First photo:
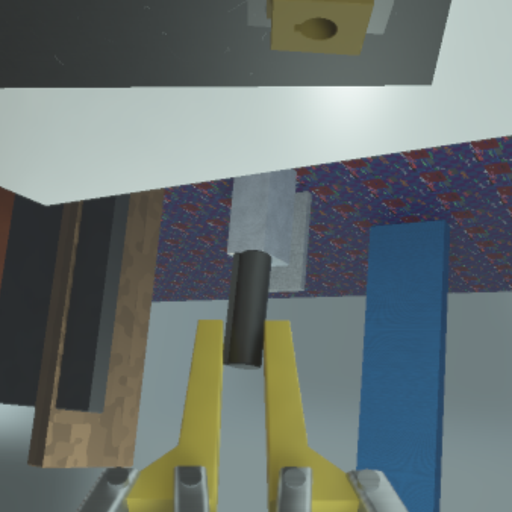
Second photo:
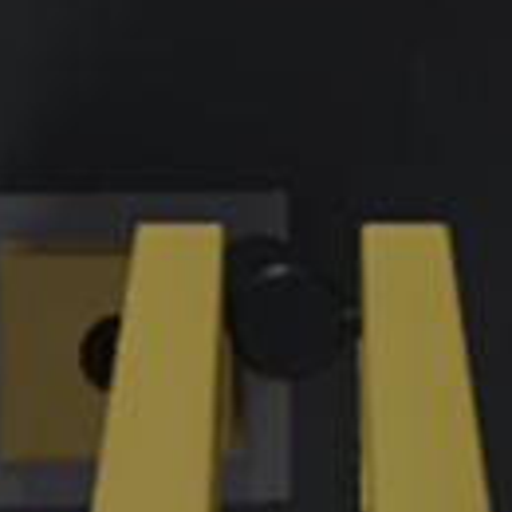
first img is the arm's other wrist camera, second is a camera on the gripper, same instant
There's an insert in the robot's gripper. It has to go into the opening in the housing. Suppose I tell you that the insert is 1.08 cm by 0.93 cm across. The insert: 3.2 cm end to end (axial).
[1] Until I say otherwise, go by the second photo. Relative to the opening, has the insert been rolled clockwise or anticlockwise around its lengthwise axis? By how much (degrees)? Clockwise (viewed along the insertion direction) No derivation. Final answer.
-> 1.1° clockwise
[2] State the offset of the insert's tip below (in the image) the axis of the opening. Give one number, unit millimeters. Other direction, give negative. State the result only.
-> -11
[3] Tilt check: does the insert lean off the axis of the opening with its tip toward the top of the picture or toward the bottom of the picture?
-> up
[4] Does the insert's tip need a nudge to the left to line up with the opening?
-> yes
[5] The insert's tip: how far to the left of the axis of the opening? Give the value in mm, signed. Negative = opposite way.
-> -12
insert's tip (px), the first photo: x=255, y=254
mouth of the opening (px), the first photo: x=318, y=29
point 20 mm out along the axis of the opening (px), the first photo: x=313, y=95
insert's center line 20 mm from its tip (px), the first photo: x=248, y=324
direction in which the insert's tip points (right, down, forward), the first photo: [0.11, -0.97, 0.23]
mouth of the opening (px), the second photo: x=122, y=355
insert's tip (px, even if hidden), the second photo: x=256, y=283
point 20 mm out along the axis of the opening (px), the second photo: x=123, y=367
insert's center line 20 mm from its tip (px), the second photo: x=275, y=307
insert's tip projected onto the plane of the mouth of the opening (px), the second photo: x=222, y=265
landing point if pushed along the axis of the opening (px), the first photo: x=273, y=48
